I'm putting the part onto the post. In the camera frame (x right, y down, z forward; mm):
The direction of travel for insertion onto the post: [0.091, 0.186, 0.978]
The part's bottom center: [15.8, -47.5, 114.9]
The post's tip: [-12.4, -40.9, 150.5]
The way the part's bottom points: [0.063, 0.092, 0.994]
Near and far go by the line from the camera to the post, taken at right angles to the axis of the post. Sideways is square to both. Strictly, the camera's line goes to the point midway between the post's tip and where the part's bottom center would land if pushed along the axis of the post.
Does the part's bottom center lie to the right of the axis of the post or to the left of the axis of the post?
Right
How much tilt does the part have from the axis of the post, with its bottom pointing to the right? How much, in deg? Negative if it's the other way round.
-0.8
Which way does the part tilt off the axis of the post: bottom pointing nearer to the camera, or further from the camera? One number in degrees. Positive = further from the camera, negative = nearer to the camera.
5.6
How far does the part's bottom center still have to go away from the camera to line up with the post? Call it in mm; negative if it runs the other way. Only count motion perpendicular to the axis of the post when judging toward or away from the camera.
4
